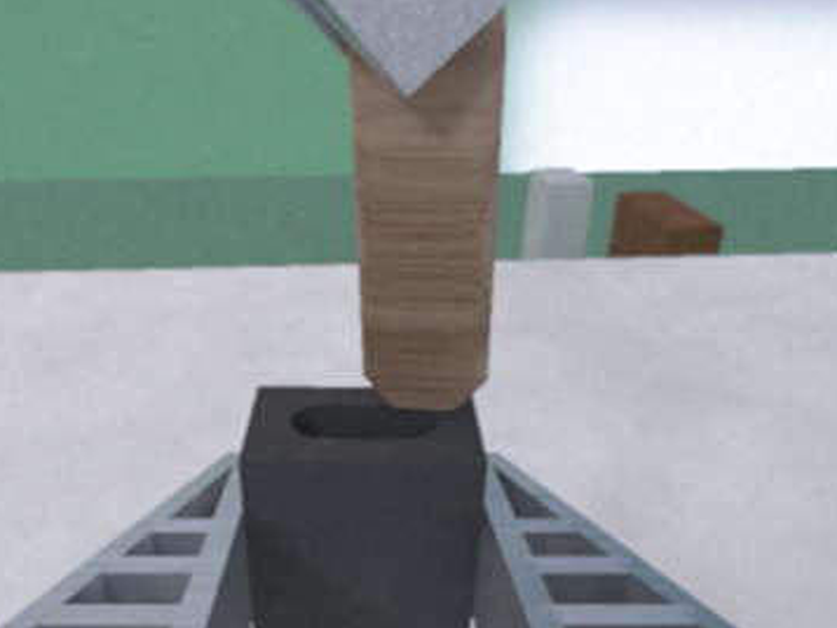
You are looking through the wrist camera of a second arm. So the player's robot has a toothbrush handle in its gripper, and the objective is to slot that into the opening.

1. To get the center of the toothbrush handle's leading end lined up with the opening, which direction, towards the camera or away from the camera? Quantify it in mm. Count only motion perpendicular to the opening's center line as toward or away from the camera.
towards, 4.8 mm
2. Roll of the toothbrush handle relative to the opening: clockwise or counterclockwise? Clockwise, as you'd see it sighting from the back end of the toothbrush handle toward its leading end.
clockwise
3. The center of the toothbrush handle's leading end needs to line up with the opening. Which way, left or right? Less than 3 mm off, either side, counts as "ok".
left
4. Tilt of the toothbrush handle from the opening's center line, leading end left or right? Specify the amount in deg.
right, 2°
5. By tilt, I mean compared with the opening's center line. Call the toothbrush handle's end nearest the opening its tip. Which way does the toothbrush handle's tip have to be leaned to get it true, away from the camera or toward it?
Toward
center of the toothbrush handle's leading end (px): (424, 401)
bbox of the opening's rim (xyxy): [290, 404, 436, 439]
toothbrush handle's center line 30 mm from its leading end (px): (425, 166)
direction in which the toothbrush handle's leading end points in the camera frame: [0.05, 0.82, 0.57]
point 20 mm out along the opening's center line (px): (364, 268)
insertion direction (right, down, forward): [0.00, 0.84, 0.55]
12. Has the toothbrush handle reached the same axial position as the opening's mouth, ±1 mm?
yes
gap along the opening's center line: 0.5 mm
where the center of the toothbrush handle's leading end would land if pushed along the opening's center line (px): (424, 404)
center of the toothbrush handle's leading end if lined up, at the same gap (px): (363, 418)
